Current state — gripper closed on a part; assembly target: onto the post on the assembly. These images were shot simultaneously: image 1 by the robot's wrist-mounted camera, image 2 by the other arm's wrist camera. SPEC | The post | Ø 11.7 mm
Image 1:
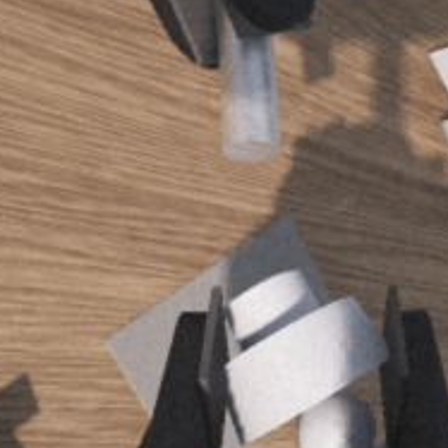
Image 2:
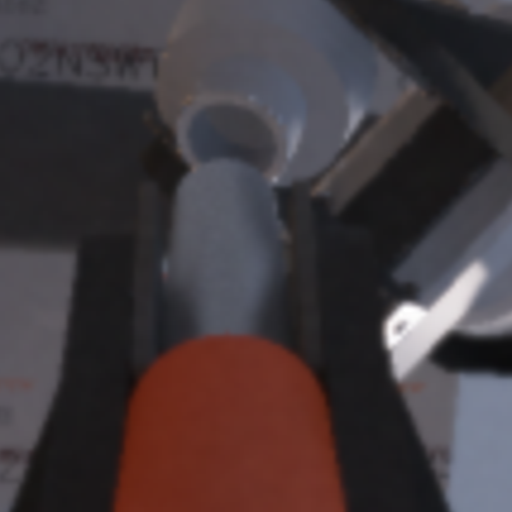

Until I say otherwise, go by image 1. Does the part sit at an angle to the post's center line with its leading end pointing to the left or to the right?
left
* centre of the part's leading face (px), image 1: (261, 290)
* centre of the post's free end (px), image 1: (252, 151)
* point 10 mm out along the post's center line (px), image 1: (255, 198)
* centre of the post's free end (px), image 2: (225, 208)
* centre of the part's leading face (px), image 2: (231, 142)
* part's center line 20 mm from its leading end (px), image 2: (268, 67)
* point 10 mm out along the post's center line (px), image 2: (224, 179)
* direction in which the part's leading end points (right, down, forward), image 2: [-0.26, 0.46, -0.85]
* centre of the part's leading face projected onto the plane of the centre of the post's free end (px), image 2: (234, 217)
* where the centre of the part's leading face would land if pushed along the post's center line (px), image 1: (251, 148)
